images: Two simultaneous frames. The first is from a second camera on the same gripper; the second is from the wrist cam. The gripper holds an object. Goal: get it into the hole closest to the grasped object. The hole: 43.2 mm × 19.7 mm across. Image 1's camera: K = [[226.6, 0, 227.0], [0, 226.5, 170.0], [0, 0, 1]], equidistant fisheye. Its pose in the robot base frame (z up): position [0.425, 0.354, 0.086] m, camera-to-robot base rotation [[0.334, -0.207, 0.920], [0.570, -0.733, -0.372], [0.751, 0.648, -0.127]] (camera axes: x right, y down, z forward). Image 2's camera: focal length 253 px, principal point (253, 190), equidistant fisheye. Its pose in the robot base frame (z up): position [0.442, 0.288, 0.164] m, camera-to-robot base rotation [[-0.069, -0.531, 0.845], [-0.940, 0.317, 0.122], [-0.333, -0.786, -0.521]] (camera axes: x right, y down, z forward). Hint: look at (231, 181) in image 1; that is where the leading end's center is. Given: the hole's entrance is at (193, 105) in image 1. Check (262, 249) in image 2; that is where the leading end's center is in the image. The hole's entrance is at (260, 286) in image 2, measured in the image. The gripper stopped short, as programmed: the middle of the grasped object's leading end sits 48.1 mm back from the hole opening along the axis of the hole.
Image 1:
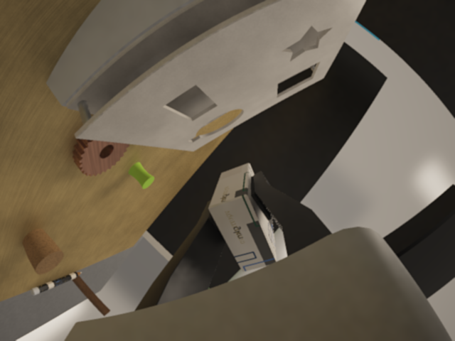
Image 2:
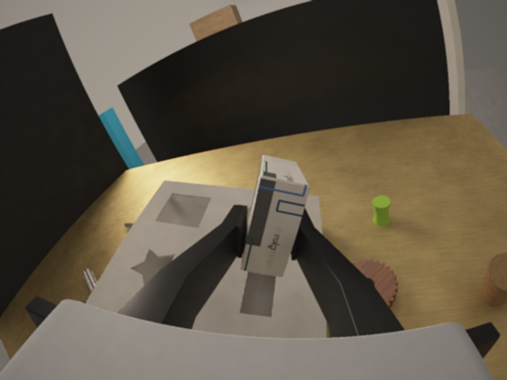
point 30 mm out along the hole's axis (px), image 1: (218, 151)
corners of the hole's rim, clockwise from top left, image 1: (162, 106), (195, 84), (217, 105), (192, 121)
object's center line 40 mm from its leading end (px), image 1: (258, 241)
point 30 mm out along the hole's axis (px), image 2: (262, 258)
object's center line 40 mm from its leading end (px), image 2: (281, 171)
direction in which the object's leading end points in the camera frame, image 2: [-0.20, 0.93, 0.32]
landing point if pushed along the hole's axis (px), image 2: (258, 296)
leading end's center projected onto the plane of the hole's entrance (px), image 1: (188, 102)
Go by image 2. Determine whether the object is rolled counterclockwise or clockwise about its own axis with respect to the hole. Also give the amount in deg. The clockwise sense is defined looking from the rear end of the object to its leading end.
counterclockwise, 3°
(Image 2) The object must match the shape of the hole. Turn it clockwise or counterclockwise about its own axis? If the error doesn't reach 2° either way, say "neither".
clockwise
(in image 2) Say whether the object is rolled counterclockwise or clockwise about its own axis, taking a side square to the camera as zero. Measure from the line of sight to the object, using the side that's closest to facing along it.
counterclockwise
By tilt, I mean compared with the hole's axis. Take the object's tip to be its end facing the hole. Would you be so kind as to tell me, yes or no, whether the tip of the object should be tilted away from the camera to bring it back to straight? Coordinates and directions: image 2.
Yes
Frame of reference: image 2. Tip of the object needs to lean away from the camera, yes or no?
Yes
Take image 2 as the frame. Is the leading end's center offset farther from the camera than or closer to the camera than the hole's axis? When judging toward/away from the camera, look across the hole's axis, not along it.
closer
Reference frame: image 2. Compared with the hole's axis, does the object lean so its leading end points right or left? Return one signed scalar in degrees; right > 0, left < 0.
-9
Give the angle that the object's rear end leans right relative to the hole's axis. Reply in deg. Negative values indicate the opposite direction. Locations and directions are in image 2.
+9
